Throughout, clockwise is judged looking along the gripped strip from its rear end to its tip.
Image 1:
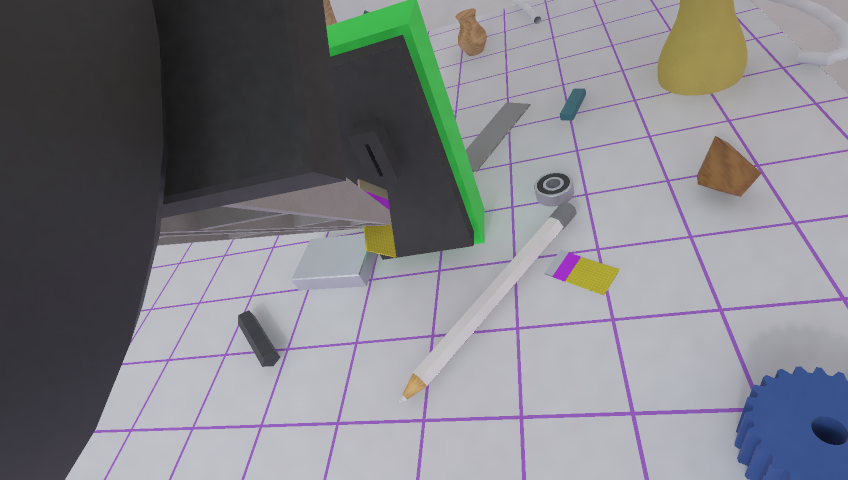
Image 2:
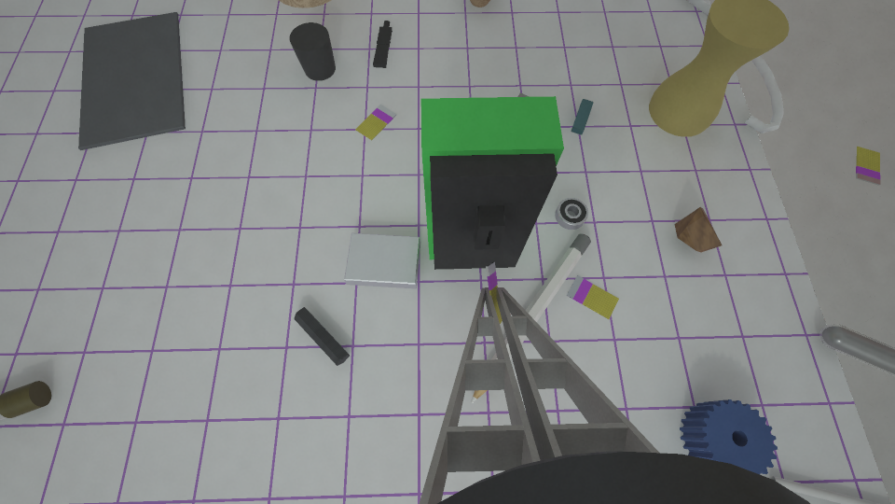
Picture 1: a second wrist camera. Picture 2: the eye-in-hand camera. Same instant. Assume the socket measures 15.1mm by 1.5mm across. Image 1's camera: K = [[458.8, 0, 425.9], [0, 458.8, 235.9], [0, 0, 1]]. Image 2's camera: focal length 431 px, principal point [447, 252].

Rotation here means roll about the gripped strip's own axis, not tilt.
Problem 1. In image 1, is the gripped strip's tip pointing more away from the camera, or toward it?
Away
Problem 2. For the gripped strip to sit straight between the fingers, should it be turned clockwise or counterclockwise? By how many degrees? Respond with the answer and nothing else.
18.8° clockwise
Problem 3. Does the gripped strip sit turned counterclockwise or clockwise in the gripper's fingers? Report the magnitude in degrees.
18.8° counterclockwise
